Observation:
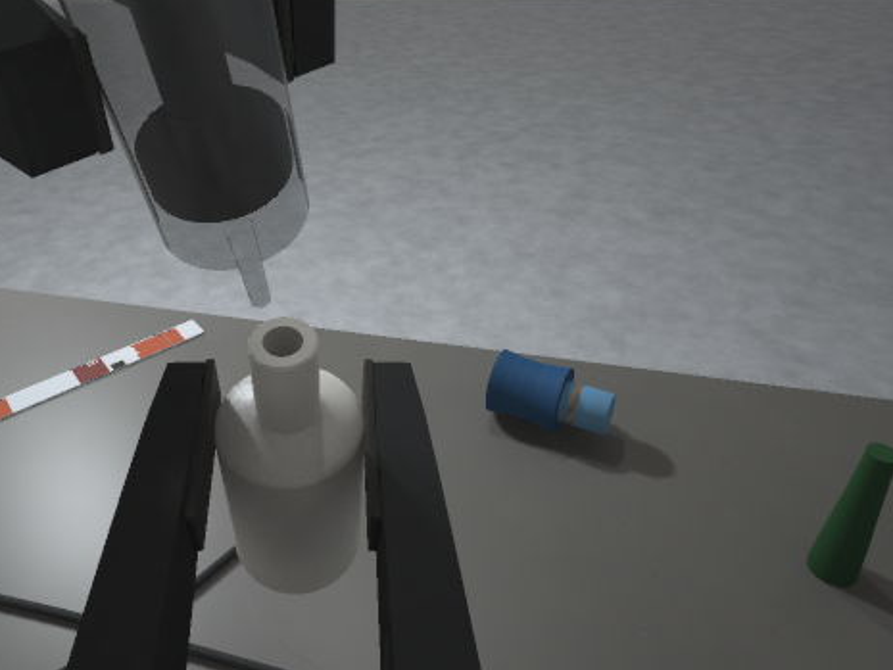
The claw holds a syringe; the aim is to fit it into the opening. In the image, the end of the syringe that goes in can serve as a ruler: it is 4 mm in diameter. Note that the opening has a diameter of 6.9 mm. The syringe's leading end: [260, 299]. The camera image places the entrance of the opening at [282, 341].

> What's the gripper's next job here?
Tilt the syringe's tail end 7° right and 8° away from the camera, pivoting on its tip. Move the syringe 2.9 mm right and 1.4 mm away from the camera. Then push it straight in.
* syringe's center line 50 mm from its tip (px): [174, 14]
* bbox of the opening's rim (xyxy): [262, 326, 303, 356]
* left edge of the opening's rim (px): [262, 343]
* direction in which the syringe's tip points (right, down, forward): [0.11, 0.62, 0.78]
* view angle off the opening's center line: 42°

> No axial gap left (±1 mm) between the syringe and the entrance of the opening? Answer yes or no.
no
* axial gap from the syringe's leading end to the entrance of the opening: 11.7 mm
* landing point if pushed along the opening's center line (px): [266, 349]
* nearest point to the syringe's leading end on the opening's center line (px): [278, 291]
